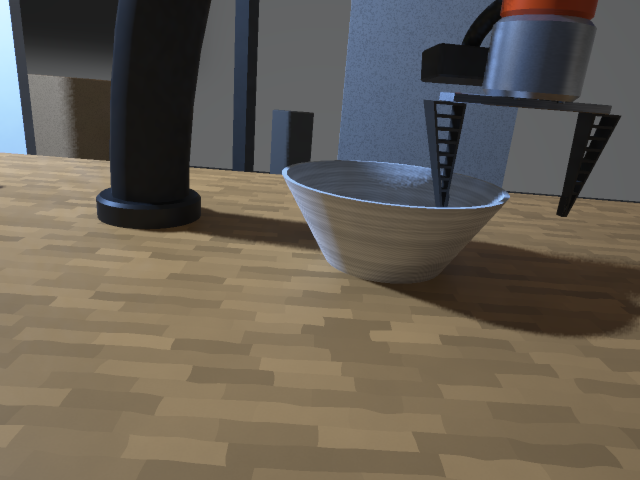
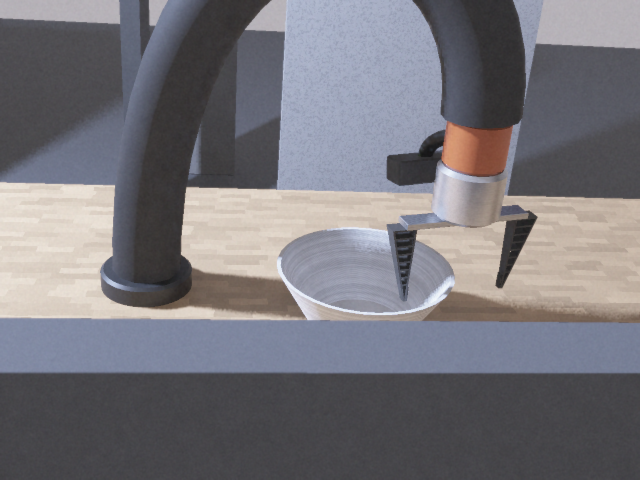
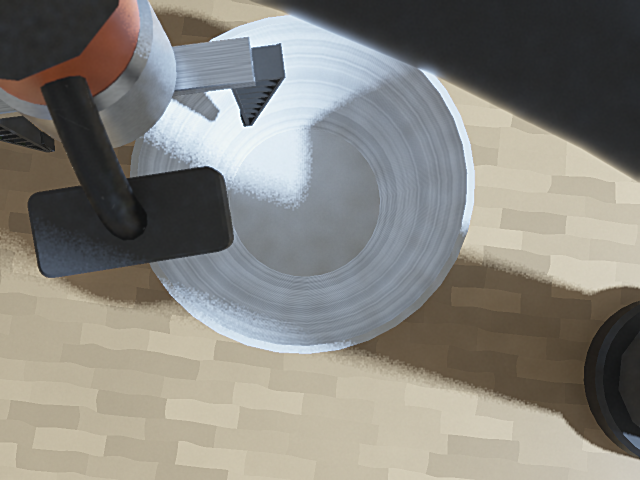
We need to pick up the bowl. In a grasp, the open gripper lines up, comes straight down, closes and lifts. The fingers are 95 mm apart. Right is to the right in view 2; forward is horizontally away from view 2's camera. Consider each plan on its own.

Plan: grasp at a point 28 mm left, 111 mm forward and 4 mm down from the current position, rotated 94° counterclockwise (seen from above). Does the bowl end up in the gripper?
No.

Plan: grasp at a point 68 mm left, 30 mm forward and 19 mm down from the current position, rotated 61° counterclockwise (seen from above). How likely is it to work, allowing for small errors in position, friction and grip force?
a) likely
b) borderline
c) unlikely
c

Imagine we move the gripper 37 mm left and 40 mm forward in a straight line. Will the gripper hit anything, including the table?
No

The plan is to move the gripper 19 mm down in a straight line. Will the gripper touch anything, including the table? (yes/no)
no

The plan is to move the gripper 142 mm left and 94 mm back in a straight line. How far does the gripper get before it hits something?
About 57 mm

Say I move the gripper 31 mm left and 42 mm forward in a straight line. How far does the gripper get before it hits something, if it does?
All the way
